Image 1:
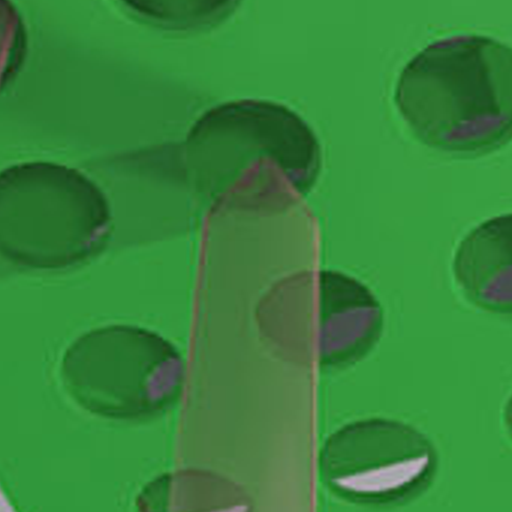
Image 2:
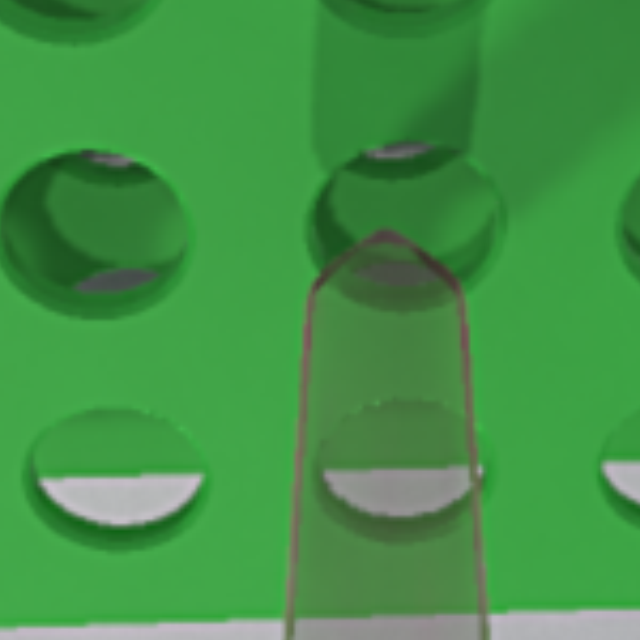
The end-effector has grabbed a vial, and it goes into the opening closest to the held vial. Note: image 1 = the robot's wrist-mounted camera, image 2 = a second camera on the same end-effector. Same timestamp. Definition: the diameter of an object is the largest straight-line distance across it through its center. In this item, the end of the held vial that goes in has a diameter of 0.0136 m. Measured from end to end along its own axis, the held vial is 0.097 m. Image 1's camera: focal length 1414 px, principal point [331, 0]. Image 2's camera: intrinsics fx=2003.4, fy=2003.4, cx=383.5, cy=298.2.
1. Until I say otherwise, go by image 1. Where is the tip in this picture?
[264, 169]
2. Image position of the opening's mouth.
[248, 159]
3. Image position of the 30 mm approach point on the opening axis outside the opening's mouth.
[247, 319]
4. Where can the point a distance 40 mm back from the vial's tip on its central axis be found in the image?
[248, 415]
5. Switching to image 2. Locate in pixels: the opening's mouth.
[406, 228]
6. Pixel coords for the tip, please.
[385, 244]
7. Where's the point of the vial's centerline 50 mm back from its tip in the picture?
[386, 603]
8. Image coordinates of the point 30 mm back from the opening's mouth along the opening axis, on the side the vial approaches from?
[426, 437]
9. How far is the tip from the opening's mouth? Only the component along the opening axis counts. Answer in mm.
0.3 mm
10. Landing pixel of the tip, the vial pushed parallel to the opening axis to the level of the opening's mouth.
[385, 243]
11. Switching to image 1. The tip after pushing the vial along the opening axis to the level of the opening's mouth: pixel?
[264, 167]
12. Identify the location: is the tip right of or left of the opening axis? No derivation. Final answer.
right
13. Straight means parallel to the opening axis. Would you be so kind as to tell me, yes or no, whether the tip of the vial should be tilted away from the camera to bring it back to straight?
Yes
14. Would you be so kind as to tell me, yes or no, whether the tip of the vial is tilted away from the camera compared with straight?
No
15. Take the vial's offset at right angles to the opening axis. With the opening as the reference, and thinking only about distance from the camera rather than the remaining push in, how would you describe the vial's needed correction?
Closer to the camera
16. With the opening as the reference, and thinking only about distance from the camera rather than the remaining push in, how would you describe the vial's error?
Further from the camera than the target
